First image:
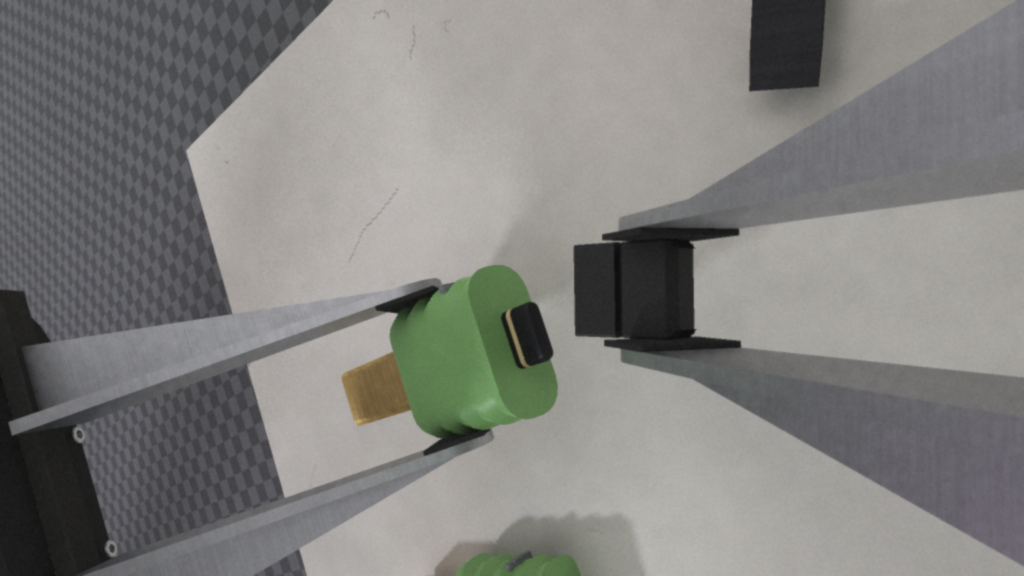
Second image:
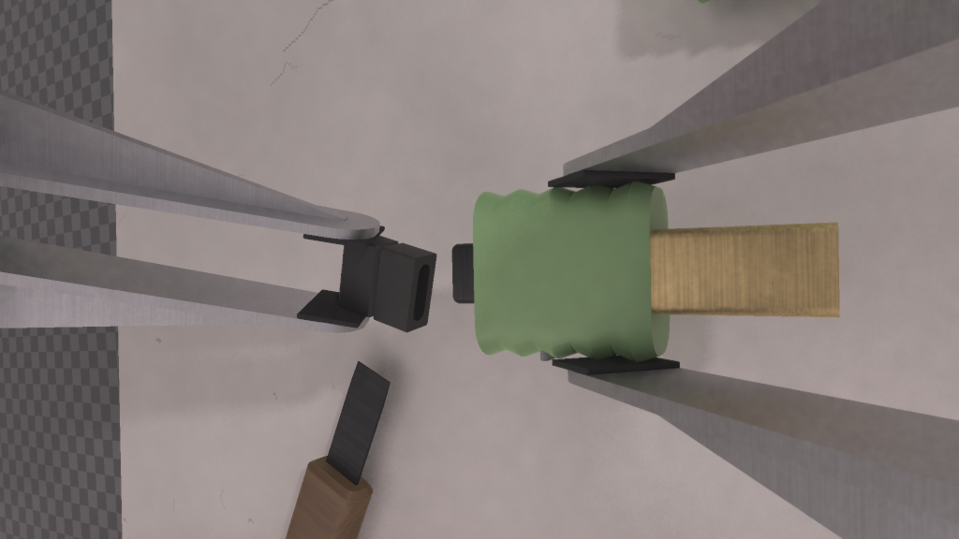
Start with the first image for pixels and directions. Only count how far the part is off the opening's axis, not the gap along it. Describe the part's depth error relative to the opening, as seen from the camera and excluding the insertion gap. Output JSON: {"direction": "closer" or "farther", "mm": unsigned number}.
{"direction": "closer", "mm": 2.8}
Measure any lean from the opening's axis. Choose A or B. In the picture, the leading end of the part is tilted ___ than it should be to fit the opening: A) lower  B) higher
B
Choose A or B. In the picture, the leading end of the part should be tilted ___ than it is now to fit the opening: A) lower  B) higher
A
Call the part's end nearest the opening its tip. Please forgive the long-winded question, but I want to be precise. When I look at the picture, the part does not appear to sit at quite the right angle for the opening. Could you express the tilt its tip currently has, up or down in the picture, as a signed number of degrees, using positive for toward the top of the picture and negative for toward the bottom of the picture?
+15°
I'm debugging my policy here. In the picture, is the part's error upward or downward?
Downward
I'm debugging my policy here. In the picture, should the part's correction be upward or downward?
Upward
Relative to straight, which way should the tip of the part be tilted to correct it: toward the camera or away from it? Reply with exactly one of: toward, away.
away
